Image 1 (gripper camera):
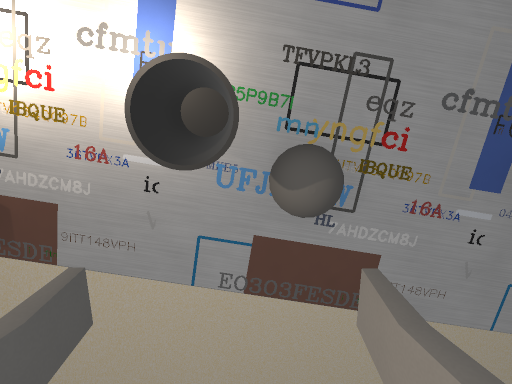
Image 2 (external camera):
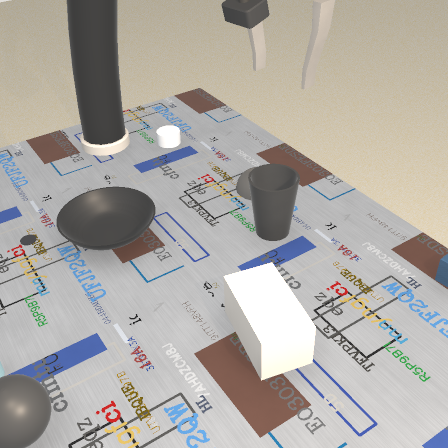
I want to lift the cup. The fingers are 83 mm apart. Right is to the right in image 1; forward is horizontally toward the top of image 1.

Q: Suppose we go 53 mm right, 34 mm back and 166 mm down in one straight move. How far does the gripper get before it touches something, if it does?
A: All the way
